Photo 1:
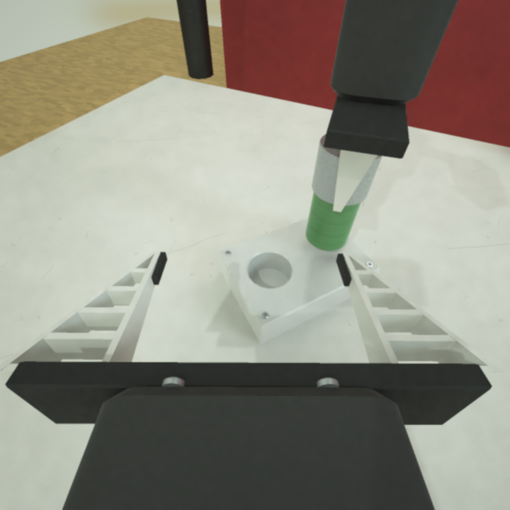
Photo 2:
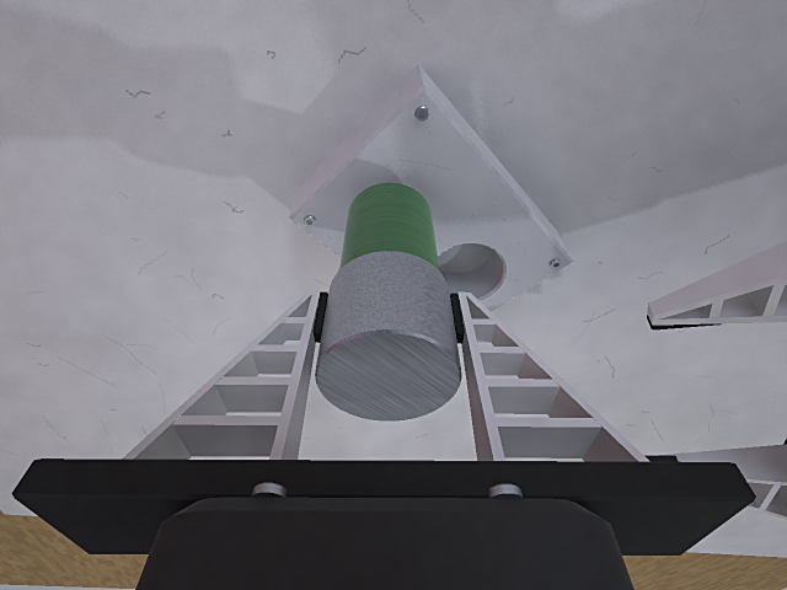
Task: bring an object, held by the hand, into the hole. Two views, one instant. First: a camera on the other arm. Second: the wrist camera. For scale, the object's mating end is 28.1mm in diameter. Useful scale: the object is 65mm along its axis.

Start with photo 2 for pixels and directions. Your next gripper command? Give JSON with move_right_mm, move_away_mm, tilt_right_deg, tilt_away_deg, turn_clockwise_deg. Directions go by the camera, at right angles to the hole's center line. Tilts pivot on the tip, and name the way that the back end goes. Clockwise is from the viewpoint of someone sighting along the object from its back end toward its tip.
{"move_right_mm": 24.5, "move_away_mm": 36.2, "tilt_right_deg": 1, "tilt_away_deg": 0, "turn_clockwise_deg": 0}

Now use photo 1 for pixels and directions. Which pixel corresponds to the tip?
(326, 235)

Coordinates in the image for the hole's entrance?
(269, 268)

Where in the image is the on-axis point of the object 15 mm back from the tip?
(330, 218)

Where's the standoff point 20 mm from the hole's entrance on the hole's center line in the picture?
(271, 248)

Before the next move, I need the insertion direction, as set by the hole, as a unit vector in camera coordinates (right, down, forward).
[0.01, 0.63, 0.77]

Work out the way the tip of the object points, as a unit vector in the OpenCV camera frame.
[0.00, 0.65, 0.76]

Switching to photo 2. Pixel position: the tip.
(389, 221)

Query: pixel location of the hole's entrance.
(466, 275)

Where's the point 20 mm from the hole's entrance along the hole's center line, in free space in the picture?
(475, 310)

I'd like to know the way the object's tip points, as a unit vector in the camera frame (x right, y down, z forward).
[0.00, -0.66, 0.75]

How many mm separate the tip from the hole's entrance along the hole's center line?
10.1 mm

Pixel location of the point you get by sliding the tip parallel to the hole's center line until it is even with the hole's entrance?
(389, 206)

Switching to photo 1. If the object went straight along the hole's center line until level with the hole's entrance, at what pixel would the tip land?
(323, 244)

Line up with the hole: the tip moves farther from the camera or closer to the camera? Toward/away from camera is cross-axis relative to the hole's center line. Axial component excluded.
closer

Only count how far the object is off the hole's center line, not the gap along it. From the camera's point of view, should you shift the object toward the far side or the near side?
The near side
